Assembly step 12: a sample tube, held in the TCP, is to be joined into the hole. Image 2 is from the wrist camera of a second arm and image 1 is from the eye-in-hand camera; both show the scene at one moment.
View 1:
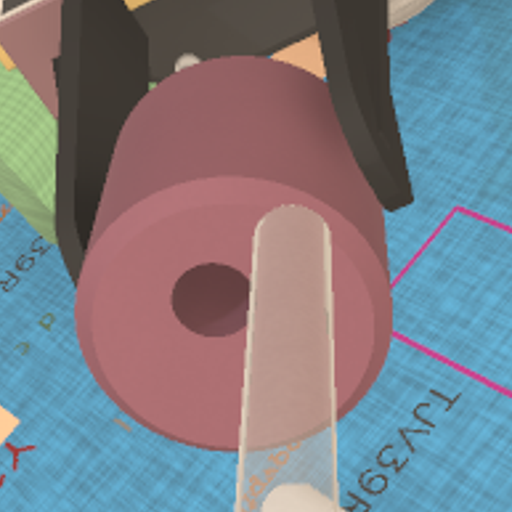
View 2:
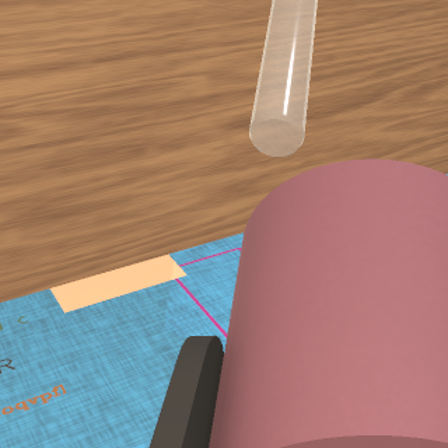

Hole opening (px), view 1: (214, 300)
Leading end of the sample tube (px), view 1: (292, 235)
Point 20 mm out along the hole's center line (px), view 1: (203, 393)
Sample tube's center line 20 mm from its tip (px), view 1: (290, 330)
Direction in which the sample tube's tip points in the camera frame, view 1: [-0.03, -0.48, 0.87]
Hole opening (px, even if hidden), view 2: (372, 221)
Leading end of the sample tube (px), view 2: (276, 138)
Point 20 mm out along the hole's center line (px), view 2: (372, 133)
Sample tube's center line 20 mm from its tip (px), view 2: (286, 61)
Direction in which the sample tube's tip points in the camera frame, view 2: [0.01, 0.65, -0.76]
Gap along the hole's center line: 9.6 mm
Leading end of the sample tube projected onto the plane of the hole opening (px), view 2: (269, 183)
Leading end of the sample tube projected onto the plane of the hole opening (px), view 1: (293, 197)

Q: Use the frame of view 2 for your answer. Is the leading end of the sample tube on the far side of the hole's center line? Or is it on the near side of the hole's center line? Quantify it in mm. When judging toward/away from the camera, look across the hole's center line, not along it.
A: 6.4 mm to the near side
